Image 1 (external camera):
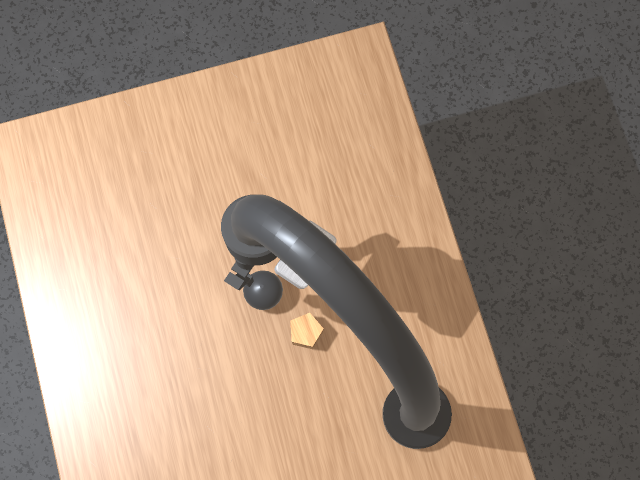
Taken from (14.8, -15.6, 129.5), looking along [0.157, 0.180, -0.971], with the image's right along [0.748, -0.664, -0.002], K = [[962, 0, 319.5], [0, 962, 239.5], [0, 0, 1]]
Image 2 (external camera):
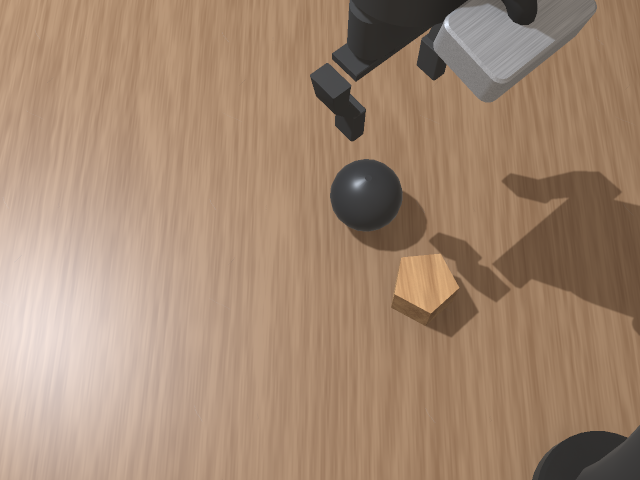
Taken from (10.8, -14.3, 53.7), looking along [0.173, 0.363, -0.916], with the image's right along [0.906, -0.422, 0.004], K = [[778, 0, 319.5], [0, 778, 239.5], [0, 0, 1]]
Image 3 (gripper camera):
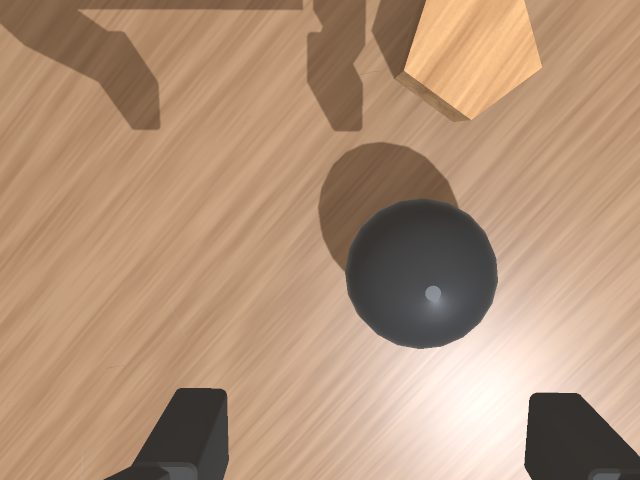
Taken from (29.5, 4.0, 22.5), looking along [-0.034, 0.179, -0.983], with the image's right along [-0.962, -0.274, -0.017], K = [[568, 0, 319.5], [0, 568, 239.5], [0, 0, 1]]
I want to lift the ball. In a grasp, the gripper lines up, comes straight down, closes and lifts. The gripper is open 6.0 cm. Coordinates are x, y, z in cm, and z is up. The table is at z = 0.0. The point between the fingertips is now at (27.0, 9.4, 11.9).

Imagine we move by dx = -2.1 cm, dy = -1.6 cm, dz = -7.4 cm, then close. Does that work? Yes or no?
No

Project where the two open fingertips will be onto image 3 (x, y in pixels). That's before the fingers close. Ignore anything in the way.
(343, 287) and (527, 289)

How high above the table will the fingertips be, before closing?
4.5 cm

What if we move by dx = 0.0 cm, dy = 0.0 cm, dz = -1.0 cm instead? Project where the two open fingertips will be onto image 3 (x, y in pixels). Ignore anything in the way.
(236, 404) and (510, 408)
